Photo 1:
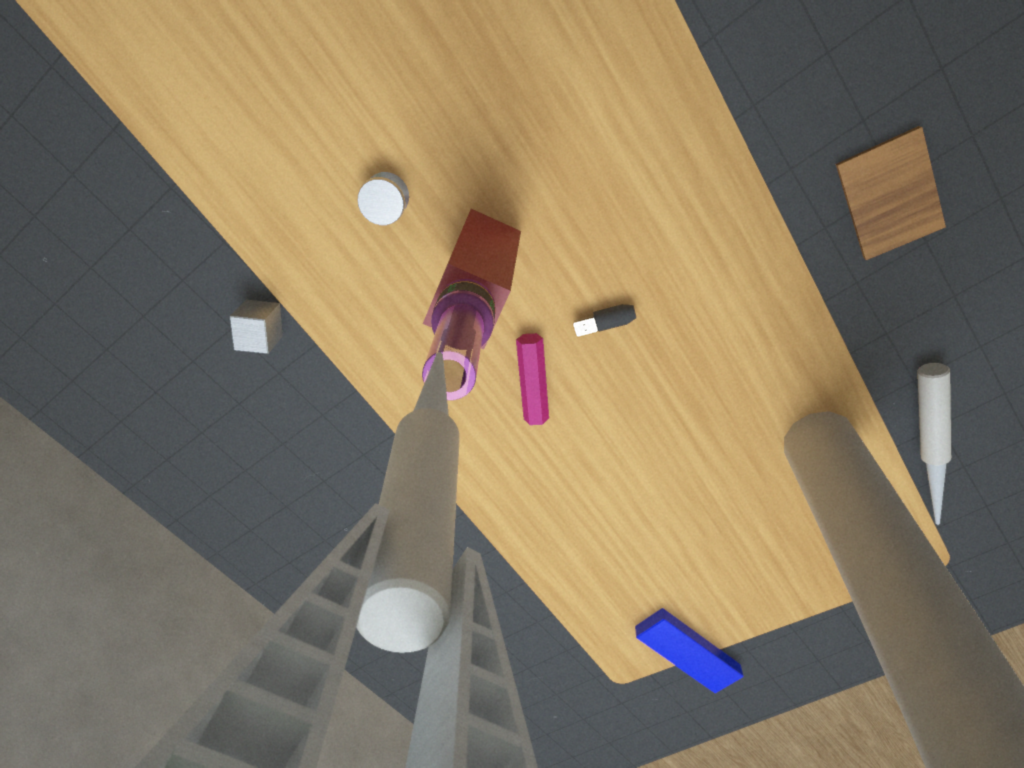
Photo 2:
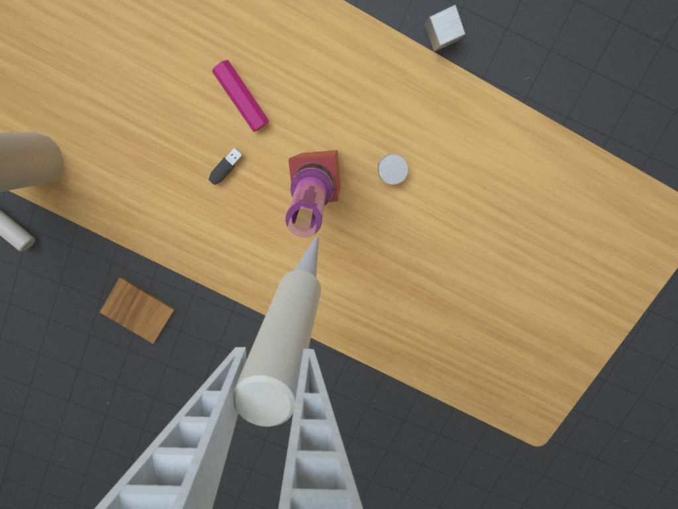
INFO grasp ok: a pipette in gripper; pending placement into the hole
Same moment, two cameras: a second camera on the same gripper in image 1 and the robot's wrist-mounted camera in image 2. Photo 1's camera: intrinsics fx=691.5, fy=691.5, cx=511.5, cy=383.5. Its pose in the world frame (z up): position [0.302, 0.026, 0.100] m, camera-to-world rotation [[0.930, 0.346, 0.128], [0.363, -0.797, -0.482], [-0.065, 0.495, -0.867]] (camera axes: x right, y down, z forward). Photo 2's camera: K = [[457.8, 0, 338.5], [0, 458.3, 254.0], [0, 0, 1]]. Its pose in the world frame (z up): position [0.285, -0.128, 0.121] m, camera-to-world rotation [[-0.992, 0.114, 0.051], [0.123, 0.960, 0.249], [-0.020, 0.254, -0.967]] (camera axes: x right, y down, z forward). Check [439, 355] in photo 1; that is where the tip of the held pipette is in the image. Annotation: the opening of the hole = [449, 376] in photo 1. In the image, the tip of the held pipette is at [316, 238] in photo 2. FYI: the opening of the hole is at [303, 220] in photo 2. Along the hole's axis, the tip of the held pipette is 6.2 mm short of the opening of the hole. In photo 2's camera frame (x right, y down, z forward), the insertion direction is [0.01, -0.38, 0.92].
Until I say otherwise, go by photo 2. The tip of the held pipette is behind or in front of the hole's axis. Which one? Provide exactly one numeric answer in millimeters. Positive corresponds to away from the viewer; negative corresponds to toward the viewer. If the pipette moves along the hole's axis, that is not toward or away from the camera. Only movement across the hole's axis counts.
6
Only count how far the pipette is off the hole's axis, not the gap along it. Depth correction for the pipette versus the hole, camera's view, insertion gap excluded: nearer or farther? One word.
nearer
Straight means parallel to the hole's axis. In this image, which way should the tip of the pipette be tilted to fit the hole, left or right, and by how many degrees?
Left, 3 degrees
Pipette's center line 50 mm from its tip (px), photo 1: [428, 429]
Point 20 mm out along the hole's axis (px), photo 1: [442, 400]
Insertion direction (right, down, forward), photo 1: [0.01, -0.38, 0.92]
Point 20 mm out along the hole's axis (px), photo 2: [300, 234]
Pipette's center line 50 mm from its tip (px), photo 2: [301, 284]
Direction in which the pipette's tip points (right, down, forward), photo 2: [0.07, -0.38, 0.92]
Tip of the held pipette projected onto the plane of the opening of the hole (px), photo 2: [317, 234]
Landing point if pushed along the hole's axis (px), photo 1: [441, 348]
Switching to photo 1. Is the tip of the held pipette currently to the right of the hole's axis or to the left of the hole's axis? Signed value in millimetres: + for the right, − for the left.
-5
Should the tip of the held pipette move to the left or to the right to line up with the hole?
Right
